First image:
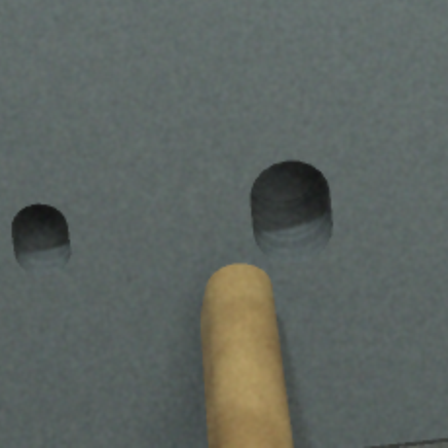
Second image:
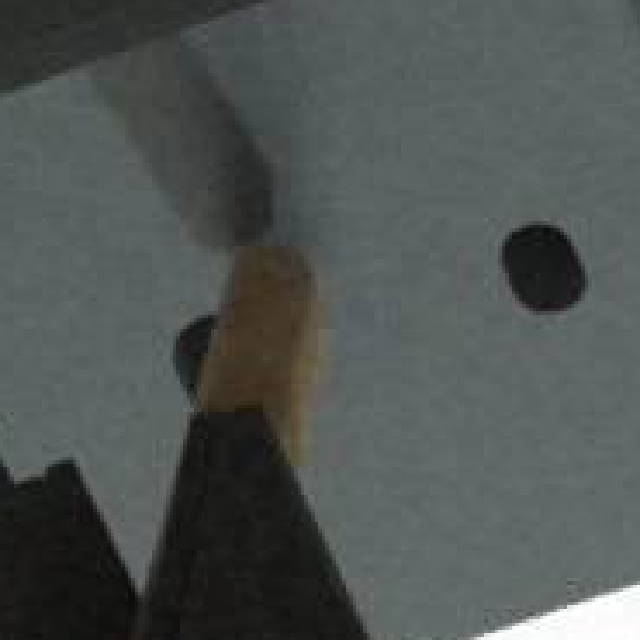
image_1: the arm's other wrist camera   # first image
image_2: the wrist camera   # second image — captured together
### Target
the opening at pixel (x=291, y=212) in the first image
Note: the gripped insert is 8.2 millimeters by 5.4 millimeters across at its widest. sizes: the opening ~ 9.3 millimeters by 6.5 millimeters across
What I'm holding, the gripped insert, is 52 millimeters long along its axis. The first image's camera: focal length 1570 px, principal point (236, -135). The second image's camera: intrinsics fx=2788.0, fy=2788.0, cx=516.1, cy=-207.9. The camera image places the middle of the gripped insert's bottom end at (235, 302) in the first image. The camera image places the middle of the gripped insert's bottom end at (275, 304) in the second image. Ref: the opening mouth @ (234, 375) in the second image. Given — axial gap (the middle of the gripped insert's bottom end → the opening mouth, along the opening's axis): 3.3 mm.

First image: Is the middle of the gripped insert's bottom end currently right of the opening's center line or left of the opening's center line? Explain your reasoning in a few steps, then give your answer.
Leading end at (235, 302), opening at (291, 212)
Gap along the axis ≈ 3.3 mm
Pushed straight in, it lands at (233, 280)
Its miss has a component of 67.2 px left
Scale that way ≈ 12.24 px/mm
Offset = 67.2 / 12.24 = 5.5 mm
=> Left

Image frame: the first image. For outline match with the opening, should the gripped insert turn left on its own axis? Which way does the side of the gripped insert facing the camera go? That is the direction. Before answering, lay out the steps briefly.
Across its leading end, its midline runs from (202, 299) to (268, 305)
Matched to the opening, that would run from (202, 306) to (269, 298)
So it's rolled about 14° right
=> Yes

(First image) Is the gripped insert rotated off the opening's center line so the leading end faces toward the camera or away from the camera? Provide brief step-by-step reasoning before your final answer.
If it were straight, the gripped insert would be seen about 32° from end-on
It's seen about 40° from end-on
Its back end leans 40 - 32 = 8° away from the camera, so its leading end points toward the camera
=> Toward

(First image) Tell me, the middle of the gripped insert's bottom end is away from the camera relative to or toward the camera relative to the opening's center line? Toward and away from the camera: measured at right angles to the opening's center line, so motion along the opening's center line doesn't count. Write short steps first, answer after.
The first image: leading end at (235, 302), opening at (291, 212)
The second image: leading end at (275, 304), opening at (234, 375)
Let g be the gap along the axis, d the offset away from the first image's camera, and s the offset to the right in the first image
s ≈ -5.5 mm
In the first image it looks 6.1 mm out along the axis: 0.49 g + 0.87 d + 0.04 s = 6.1
In the second image it looks -4.3 mm out along the axis: 0.57 g - 0.71 d + 0.42 s = -4.3
Solving: g = 3.3 mm, d = 5.4 mm
=> Away
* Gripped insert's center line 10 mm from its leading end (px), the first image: (244, 392)
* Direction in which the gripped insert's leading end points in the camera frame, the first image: [-0.07, -0.42, 0.91]
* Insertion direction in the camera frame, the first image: [-0.06, -0.28, 0.96]
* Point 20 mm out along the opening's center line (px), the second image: (213, 584)
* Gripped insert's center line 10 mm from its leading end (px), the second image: (258, 382)
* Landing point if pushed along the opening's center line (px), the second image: (277, 275)
